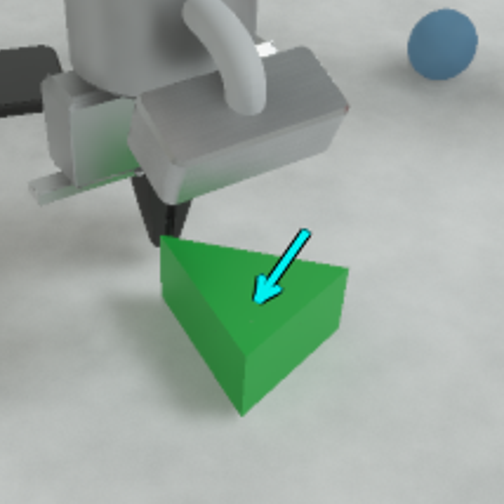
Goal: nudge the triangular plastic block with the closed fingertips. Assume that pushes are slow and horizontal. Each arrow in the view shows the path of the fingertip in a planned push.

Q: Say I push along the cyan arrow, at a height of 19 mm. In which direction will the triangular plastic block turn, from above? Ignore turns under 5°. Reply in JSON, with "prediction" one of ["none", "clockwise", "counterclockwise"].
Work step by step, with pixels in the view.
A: The push goes from [305, 233] to [259, 298].
In the view, it goes mostly down.
The center of mass is at [248, 314].
The push's line passes through the center of mass.
Pushing down, through the center of mass, slides it with almost no turn.
Answer: {"prediction": "none"}
